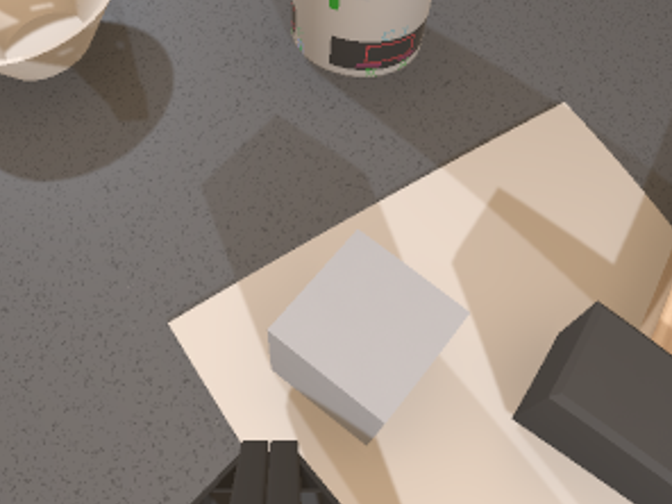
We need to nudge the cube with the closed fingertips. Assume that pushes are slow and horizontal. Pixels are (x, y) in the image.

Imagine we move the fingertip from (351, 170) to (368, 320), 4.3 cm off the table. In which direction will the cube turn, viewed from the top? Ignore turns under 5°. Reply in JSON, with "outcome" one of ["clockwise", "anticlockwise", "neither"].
{"outcome": "neither"}
